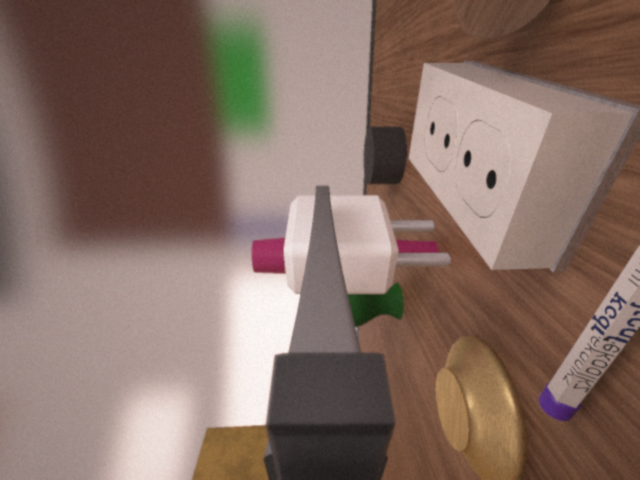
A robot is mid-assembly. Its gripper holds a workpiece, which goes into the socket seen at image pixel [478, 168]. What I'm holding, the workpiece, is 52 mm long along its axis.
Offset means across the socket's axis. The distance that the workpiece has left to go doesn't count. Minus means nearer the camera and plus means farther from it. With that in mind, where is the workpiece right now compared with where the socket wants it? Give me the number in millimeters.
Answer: -5.1 mm
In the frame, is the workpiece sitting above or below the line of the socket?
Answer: Below
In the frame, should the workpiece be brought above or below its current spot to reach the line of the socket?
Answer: Above
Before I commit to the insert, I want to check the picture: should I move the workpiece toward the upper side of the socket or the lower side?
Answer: Move it toward the upper side in the picture.
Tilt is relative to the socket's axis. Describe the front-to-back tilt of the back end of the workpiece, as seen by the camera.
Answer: Leaning away from the camera
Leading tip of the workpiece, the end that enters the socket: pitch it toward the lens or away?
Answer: Away
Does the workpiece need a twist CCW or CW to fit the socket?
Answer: It needs a 2.7° twist CCW.
